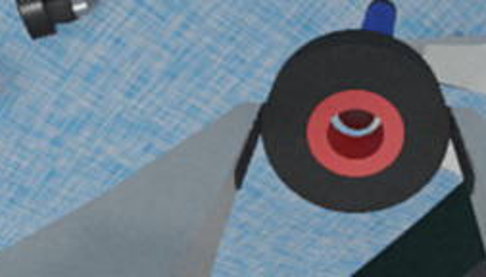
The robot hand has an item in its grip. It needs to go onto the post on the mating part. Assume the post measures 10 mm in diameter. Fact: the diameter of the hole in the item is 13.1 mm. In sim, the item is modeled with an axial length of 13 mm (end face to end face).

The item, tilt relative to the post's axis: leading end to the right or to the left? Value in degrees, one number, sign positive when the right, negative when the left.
-5
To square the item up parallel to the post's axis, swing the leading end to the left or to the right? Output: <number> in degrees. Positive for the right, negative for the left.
5
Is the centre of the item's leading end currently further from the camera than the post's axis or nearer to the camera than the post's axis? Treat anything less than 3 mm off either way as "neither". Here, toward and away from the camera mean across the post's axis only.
neither
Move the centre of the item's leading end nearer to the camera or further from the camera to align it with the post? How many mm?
Further, 1.5 mm
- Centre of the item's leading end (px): [356, 111]
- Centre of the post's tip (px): [356, 112]
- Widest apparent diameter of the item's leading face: 174 px
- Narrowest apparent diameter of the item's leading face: 157 px
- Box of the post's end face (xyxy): [337, 94, 376, 130]
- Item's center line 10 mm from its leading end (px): [355, 129]
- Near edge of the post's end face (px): [361, 95]
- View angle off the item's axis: 24 degrees
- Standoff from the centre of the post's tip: 2.8 mm
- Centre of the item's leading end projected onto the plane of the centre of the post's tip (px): [357, 107]
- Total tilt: 5 degrees
